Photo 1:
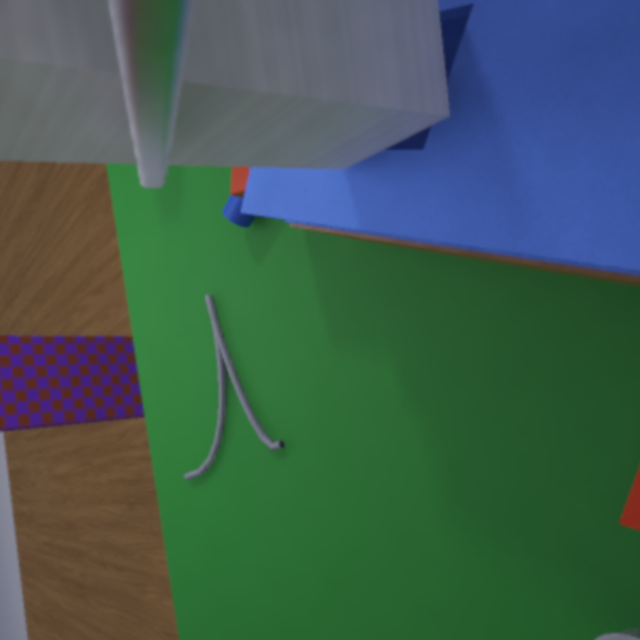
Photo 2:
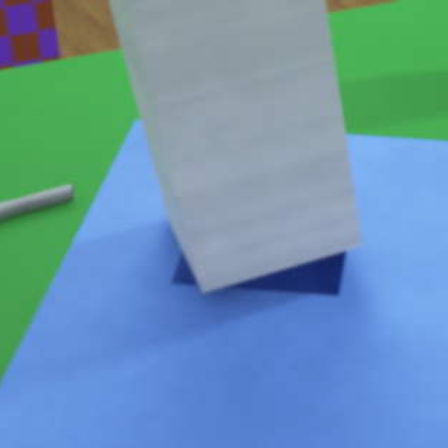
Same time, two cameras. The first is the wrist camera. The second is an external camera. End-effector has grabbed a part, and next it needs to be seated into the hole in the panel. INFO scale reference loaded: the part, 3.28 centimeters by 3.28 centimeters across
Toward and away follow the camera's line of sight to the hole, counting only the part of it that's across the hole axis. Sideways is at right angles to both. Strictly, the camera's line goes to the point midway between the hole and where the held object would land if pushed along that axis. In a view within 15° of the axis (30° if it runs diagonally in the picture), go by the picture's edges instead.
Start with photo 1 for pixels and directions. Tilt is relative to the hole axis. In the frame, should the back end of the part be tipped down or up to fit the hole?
up
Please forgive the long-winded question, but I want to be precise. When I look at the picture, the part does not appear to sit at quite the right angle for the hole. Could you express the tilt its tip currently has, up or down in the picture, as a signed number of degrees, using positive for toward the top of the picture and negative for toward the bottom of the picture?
+8°
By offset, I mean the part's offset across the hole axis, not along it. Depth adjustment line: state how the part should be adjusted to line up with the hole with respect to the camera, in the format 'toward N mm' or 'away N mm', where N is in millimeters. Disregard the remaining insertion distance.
away 0.7 mm
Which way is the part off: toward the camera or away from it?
Toward the camera, 0.7 mm.
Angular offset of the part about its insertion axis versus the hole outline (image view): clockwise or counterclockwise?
counterclockwise
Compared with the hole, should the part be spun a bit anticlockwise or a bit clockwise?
clockwise
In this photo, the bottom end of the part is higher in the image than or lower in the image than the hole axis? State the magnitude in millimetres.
lower, 0.6 mm
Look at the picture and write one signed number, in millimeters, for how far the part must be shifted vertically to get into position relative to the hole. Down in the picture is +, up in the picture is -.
-0.6 mm
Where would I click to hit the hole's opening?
(391, 86)
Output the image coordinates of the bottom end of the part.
(384, 86)
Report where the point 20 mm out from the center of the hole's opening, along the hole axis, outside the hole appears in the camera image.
(349, 65)
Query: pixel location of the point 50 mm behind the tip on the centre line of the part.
(254, 65)
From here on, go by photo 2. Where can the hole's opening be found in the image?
(266, 245)
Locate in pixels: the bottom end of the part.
(261, 231)
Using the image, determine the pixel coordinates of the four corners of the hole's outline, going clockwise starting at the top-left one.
(201, 200), (353, 211), (338, 295), (170, 283)
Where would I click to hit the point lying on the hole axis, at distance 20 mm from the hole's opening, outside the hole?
(264, 157)
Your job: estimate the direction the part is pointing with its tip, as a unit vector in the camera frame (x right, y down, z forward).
[0.12, 0.76, 0.63]
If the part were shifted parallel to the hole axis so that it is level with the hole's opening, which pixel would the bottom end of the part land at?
(262, 246)
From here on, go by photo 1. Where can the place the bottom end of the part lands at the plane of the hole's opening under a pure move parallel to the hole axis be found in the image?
(391, 90)
